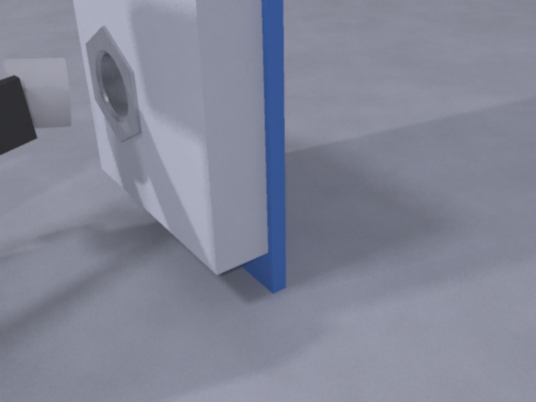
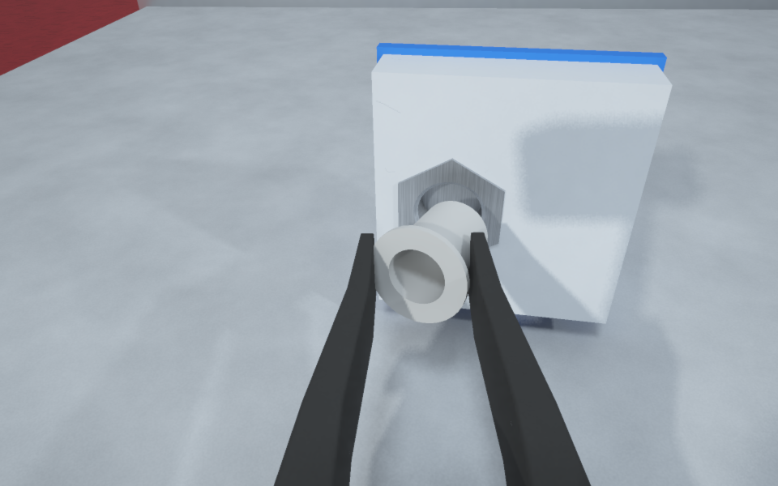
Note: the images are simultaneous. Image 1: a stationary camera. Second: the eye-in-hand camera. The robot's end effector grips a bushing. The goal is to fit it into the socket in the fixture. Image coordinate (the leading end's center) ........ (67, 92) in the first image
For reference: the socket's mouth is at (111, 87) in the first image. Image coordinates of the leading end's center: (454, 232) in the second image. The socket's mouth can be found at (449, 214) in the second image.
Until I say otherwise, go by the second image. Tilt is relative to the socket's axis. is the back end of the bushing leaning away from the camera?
no
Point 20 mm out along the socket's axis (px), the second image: (443, 245)
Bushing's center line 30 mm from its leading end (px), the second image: (418, 274)
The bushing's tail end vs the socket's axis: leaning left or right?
Left
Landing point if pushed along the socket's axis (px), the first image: (113, 81)
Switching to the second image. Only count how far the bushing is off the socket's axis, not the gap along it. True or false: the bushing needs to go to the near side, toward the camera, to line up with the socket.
False
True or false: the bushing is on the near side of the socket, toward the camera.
True
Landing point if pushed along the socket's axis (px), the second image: (458, 207)
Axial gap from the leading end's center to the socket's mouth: 1.69 cm
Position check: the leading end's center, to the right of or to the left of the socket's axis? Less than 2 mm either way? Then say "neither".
Right
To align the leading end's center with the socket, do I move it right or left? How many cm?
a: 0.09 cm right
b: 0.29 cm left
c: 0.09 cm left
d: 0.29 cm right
b
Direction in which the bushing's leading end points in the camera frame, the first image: [0.94, -0.09, 0.33]
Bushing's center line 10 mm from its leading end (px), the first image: (35, 93)
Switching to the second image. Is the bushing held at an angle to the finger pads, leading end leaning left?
No
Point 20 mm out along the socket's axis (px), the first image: (56, 100)
